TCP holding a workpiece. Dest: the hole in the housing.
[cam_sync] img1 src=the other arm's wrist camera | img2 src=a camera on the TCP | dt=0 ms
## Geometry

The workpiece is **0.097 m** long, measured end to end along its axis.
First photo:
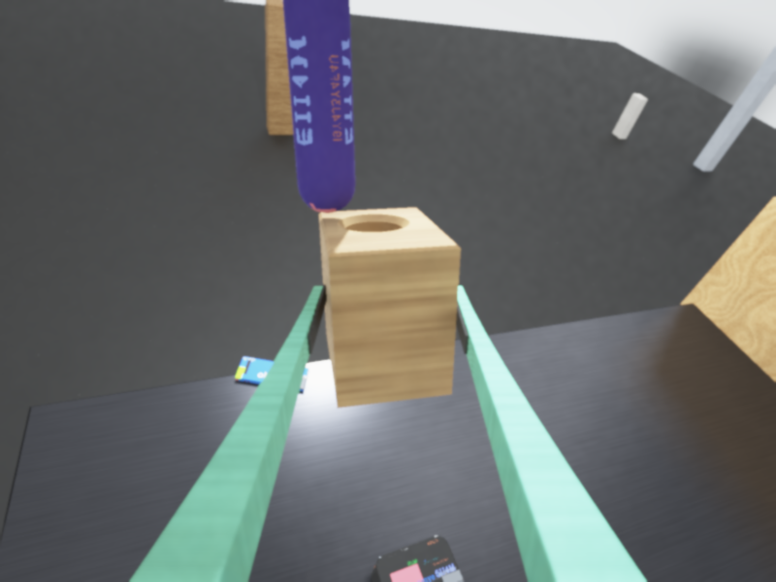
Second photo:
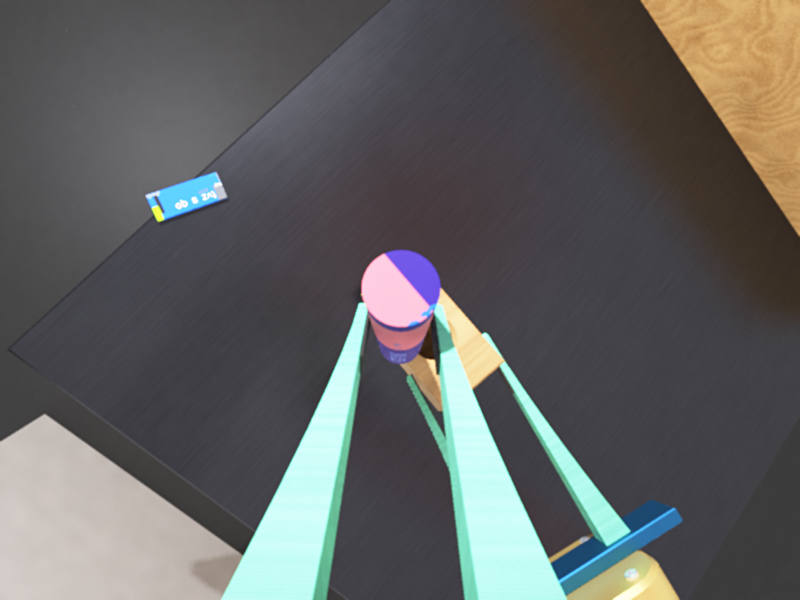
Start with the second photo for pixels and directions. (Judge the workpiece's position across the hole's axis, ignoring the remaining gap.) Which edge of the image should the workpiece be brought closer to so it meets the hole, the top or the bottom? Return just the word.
top
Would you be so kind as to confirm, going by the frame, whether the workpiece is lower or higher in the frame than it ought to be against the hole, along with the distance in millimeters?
Lower, 3 mm
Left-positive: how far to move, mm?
-13 mm
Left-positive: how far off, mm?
13 mm
